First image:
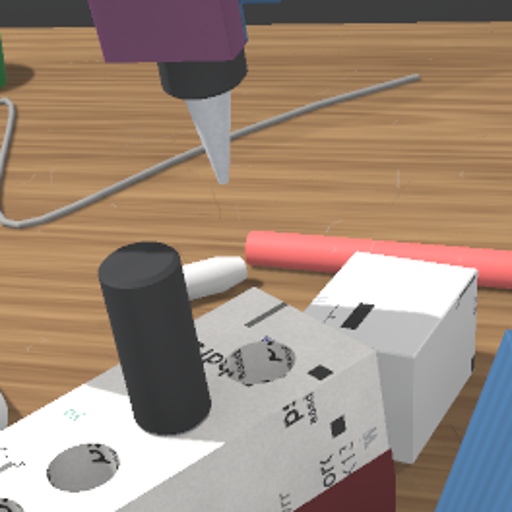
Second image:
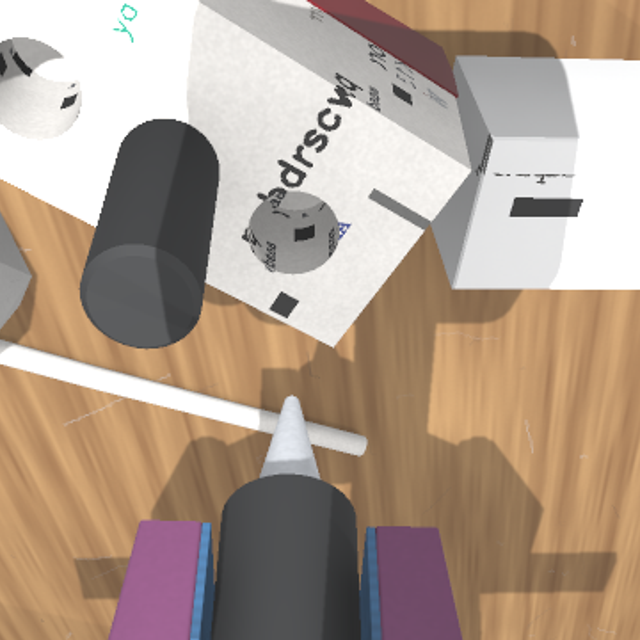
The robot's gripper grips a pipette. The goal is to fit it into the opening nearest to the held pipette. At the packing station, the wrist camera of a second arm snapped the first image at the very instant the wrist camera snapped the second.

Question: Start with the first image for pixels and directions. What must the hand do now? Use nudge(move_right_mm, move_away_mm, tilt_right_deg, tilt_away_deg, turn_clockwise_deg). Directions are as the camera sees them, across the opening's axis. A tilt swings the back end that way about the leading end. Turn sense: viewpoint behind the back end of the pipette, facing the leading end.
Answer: nudge(0.3, -0.6, 0, 0, 0)
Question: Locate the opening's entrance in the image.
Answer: [259, 362]
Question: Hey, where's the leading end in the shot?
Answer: [223, 181]
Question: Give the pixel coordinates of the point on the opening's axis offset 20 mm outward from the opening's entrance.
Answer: [243, 280]
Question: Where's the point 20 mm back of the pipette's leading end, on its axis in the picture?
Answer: [206, 85]
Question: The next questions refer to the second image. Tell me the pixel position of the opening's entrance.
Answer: [293, 234]
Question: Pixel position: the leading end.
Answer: [291, 401]
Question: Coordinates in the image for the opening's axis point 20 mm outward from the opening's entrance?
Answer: [291, 306]
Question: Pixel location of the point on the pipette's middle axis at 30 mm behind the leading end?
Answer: [287, 578]
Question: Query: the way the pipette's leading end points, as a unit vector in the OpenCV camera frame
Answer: [0.03, -0.74, 0.68]
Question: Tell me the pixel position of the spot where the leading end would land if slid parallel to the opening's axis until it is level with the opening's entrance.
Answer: [296, 231]
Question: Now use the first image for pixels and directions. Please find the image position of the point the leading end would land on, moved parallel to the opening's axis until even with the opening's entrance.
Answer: [257, 360]
